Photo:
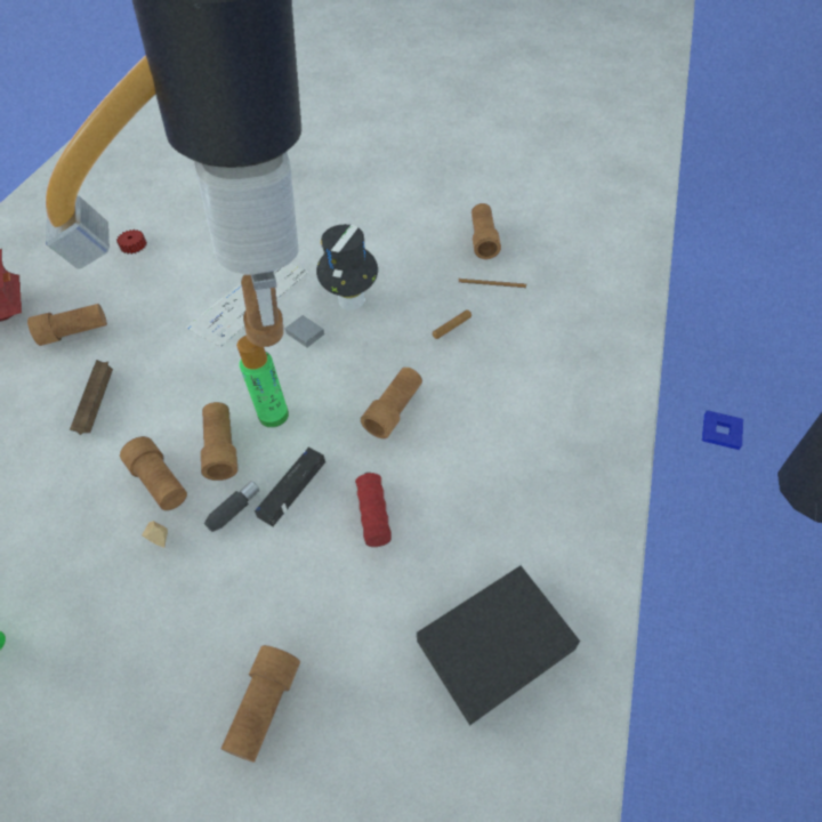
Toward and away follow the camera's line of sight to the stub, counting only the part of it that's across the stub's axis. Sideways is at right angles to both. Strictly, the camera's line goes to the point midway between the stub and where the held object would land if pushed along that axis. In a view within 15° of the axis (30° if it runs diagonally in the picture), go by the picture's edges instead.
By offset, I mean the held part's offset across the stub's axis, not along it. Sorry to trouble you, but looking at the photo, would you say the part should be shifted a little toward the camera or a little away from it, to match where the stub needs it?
toward

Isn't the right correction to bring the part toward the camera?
Yes

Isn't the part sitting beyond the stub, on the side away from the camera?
Yes

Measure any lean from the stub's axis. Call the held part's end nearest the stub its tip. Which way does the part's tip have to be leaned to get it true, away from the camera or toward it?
Toward

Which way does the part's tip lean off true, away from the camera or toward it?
Away

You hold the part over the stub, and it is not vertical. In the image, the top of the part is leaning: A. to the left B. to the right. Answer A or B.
B

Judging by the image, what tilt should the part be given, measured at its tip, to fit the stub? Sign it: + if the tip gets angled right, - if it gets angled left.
4°

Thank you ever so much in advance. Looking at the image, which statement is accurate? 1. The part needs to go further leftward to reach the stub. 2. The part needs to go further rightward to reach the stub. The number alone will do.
1

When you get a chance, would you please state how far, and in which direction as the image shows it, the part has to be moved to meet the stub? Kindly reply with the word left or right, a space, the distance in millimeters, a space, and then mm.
left 13.1 mm

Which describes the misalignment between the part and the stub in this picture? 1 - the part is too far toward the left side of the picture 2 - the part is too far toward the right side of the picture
2
